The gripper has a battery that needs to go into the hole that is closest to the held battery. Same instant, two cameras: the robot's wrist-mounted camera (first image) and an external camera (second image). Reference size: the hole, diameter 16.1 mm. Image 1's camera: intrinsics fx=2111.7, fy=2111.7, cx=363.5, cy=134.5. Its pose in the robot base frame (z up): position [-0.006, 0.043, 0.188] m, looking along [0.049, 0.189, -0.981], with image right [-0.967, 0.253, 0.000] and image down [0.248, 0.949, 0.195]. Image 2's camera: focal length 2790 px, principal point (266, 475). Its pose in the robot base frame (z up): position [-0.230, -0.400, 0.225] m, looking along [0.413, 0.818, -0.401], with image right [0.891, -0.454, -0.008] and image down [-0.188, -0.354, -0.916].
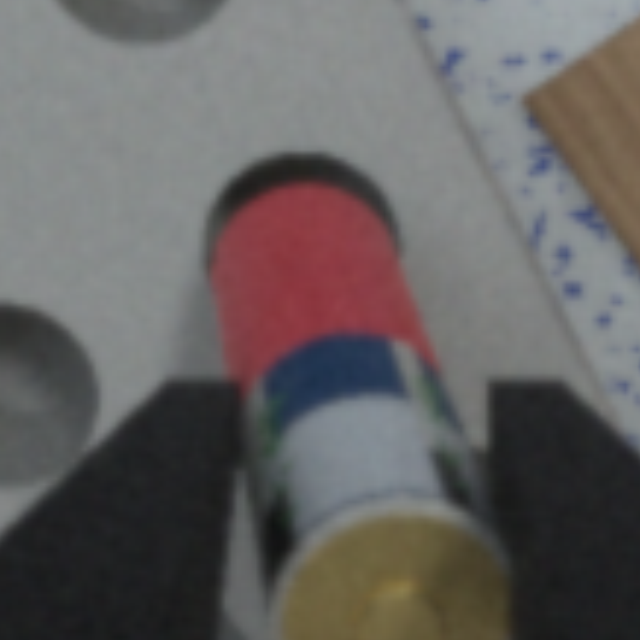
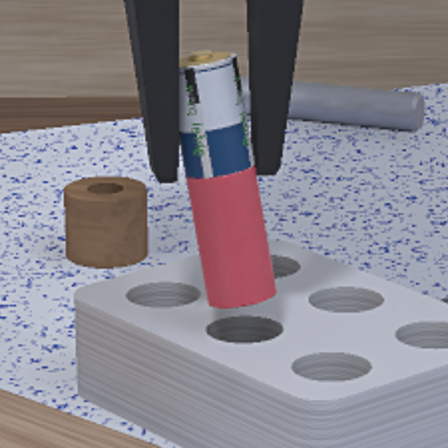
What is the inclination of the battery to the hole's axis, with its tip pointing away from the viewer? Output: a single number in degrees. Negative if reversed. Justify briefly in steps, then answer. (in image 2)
If it were straight, the battery would be seen about 70° from end-on
It's seen about 76° from end-on
Its rear end leans 76 - 70 = 6° away from the viewer, so its tip points toward the viewer
So: -6
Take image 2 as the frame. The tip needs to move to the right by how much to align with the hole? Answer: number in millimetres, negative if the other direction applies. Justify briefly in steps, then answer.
Tip at (242, 299), hole at (244, 329)
Gap along the axis ≈ 6.6 mm
Pushed straight in, it lands at (243, 329)
Its miss has a component of 1.6 px to the left
Scale that way ≈ 4.86 px/mm
Offset = 1.6 / 4.86 = 0.3 mm
So: 0.3
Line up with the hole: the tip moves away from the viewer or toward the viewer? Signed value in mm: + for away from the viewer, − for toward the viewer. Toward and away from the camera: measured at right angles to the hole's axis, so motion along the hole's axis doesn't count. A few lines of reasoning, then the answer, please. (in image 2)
Image 2: tip at (242, 299), hole at (244, 329)
Image 1: tip at (303, 269), hole at (301, 248)
Let g be the gap along the axis, d the offset away from image 2's camera, and s the offset to the right in image 2
s ≈ -0.3 mm
In image 2 it looks 6.2 mm out along the axis: 0.94 g + 0.35 d = 6.2
In image 1 it looks 1.6 mm out along the axis: 0.25 g + 0.96 d - 0.08 s = 1.6
Solving: g = 6.6 mm, d = -0.1 mm
So: 0.1
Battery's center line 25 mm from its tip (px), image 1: (342, 414)
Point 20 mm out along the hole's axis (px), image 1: (293, 318)
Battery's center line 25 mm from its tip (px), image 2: (221, 180)
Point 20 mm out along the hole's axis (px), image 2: (243, 237)
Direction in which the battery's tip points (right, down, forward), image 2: [0.16, 0.94, 0.29]
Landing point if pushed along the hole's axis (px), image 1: (305, 248)
